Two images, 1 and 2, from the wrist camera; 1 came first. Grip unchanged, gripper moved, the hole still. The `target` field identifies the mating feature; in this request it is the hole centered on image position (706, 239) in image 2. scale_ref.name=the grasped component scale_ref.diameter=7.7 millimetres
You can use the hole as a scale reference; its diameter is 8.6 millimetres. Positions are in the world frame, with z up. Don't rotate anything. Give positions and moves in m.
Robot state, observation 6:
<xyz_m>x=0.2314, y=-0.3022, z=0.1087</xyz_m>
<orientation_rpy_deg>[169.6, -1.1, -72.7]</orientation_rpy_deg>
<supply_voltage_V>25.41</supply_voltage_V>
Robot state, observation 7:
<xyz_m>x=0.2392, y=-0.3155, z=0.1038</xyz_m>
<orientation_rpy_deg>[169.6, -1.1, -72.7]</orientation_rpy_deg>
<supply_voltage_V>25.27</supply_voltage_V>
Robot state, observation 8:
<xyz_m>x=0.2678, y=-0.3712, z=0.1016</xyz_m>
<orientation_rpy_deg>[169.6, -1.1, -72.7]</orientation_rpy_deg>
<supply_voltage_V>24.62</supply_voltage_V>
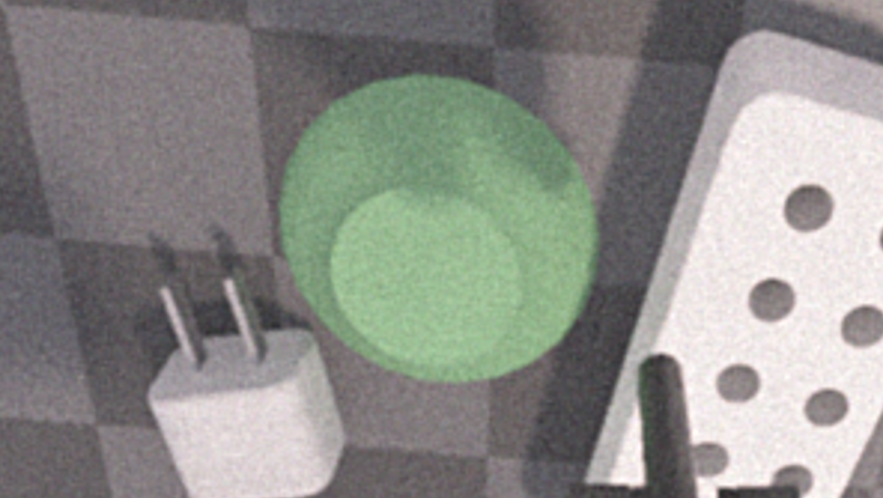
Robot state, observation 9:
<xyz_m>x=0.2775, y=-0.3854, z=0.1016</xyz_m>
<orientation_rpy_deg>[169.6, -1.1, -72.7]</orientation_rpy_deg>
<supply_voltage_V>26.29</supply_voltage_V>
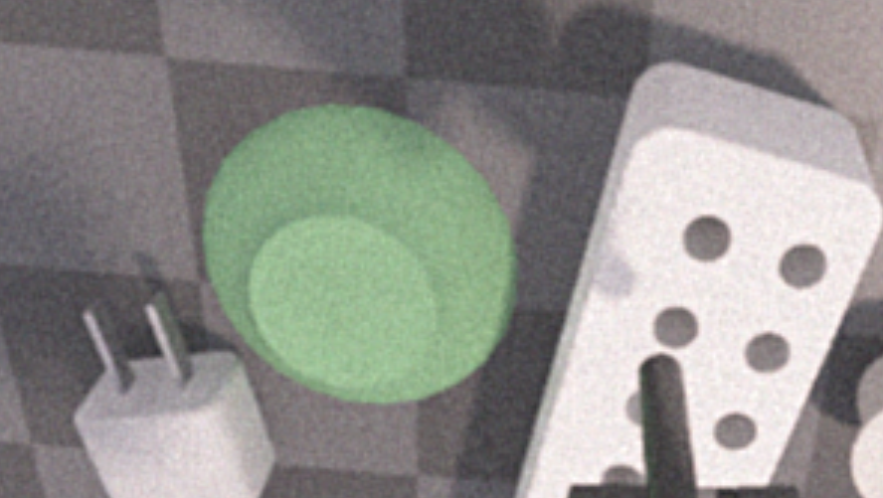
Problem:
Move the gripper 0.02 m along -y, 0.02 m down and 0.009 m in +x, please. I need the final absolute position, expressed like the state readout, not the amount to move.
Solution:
x=0.2865, y=-0.4054, z=0.0816
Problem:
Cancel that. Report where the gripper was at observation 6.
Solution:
x=0.2314, y=-0.3022, z=0.1087
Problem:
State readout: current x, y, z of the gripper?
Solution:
x=0.2775, y=-0.3854, z=0.1016
